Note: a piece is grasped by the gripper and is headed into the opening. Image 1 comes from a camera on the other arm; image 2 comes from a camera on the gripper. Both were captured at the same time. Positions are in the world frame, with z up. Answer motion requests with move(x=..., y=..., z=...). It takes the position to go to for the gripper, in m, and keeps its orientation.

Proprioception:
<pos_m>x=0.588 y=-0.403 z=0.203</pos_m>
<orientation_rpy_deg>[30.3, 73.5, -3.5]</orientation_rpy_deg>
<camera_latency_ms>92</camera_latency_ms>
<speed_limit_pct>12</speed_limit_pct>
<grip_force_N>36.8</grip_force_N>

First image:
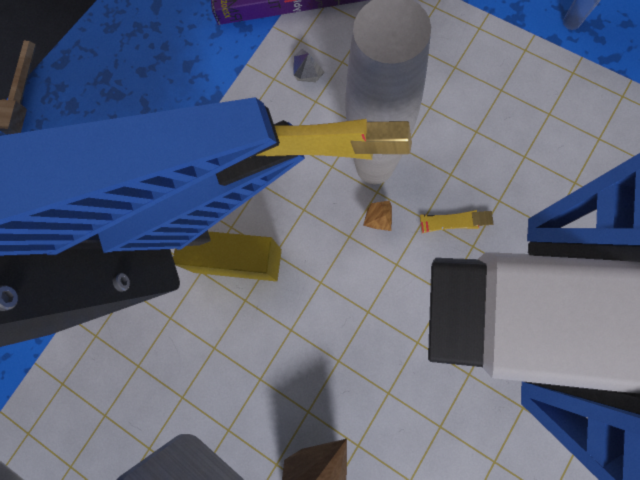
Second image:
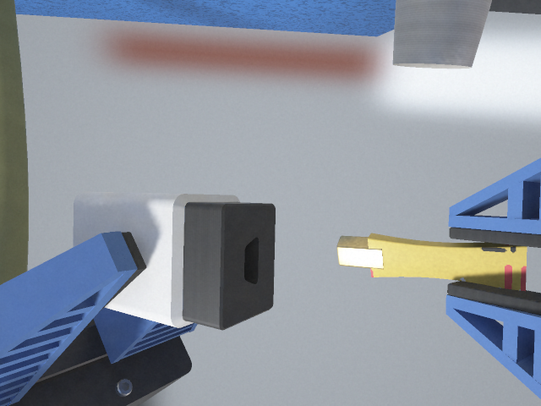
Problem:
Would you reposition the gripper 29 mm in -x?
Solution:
move(x=0.559, y=-0.403, z=0.203)
